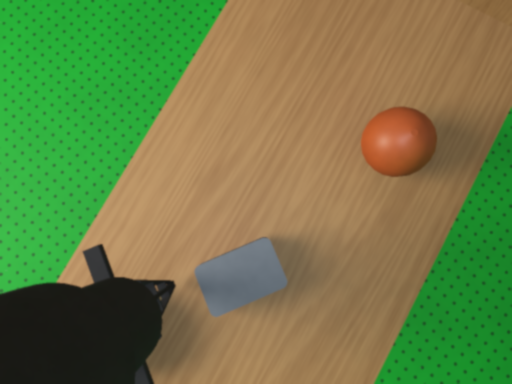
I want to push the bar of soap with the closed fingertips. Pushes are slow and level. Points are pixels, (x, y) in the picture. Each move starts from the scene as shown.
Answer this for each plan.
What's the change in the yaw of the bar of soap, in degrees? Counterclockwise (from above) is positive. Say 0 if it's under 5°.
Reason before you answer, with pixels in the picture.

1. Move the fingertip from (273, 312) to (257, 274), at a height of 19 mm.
Center of mass: (241, 274)
Looking along the push, its line passes 16 mm right of the center of mass.
Pushing on the right turns it counterclockwise.
Answer: 20

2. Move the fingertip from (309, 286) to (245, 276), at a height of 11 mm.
Center of mass: (241, 274)
Looking along the push, its line passes 1 mm left of the center of mass.
That leaves almost no lever to turn it.
Answer: 0

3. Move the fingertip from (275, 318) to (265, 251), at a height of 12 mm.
Center of mass: (241, 274)
Looking along the push, its line passes 27 mm right of the center of mass.
Pushing on the right turns it counterclockwise.
Answer: 42
